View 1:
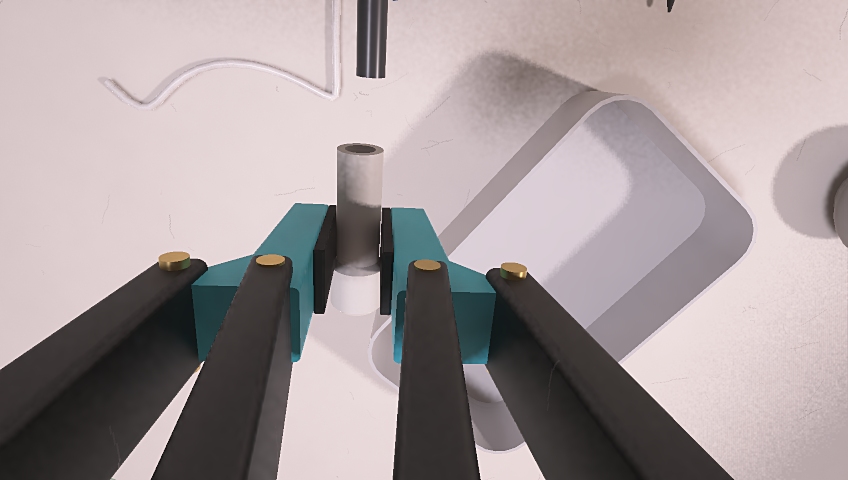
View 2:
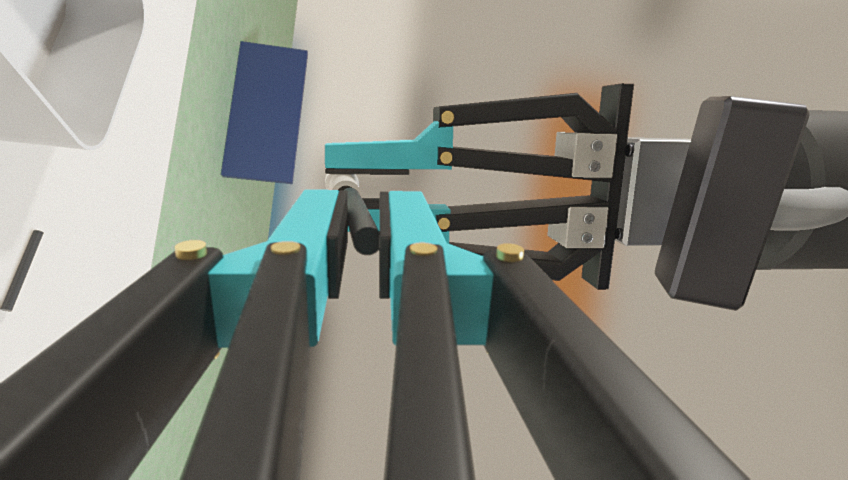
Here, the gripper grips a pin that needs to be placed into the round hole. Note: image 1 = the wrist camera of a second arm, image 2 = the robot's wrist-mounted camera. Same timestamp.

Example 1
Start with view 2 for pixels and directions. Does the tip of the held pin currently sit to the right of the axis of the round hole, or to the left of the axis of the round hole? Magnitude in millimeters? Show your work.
Leading end at [350, 197], round hole at [346, 195]
Gap along the axis ≈ 16.2 mm
Pushed straight in, it lands at [347, 190]
Its miss has a component of 1.6 px to the right
Scale that way ≈ 2.85 px/mm
Offset = 1.6 / 2.85 = 0.6 mm
=> Right, 0.6 mm
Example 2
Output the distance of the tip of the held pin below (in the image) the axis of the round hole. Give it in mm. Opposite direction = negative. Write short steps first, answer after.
Leading end at [350, 197], round hole at [346, 195]
Gap along the axis ≈ 16.2 mm
Pushed straight in, it lands at [347, 190]
Its miss has a component of 5.2 px toward the top of the picture
Scale that way ≈ 2.81 px/mm
Offset = 5.2 / 2.81 = 1.9 mm
=> -1.9
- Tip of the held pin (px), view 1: [370, 76]
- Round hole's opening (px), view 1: [360, 149]
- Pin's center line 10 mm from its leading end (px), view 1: [372, 25]
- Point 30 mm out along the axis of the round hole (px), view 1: [363, 4]
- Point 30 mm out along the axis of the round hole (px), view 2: [351, 210]
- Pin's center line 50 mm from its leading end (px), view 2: [364, 232]
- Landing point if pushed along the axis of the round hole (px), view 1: [368, 150]
